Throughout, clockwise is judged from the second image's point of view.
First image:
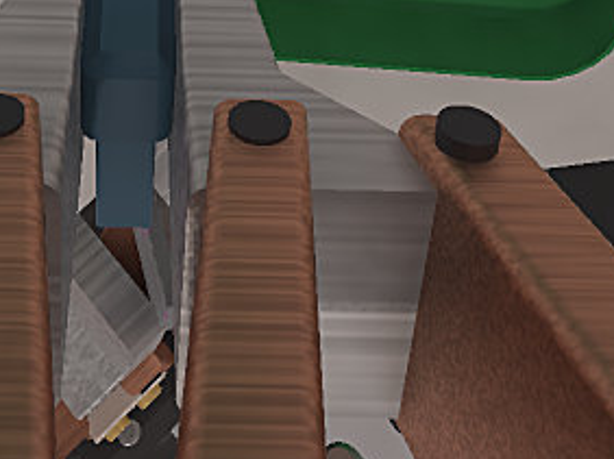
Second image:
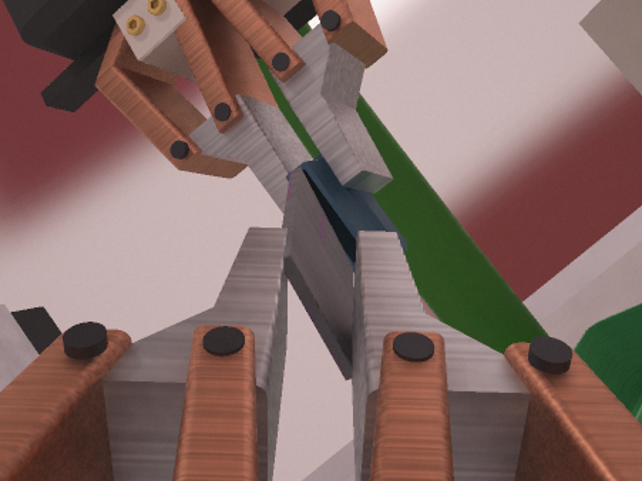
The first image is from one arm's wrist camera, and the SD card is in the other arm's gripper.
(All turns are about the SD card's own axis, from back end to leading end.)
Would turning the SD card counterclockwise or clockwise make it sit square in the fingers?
clockwise
